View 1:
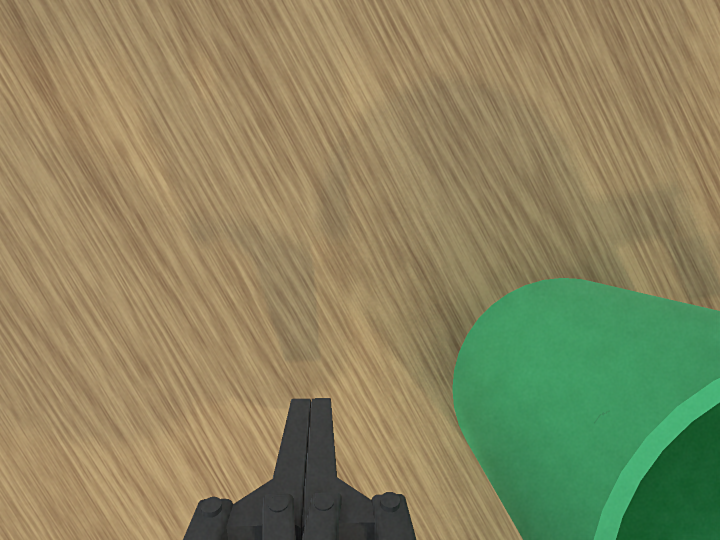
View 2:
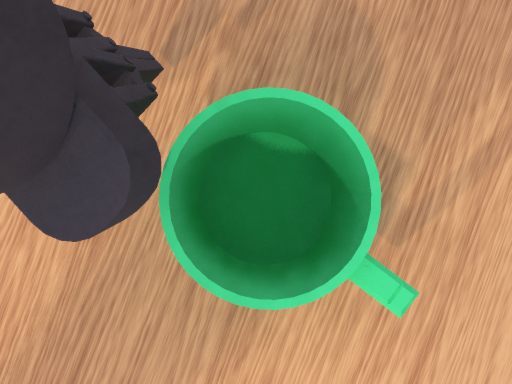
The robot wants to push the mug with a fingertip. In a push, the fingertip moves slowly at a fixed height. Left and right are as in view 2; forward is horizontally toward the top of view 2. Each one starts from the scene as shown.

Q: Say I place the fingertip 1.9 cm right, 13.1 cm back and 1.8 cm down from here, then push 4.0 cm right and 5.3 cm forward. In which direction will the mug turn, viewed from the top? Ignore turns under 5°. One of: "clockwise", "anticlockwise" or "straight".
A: straight

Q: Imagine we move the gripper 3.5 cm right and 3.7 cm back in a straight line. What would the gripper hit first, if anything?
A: The mug

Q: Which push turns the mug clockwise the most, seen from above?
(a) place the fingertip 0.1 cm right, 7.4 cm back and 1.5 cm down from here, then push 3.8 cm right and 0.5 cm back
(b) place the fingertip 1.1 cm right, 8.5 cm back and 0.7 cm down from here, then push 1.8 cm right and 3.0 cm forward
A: (b)
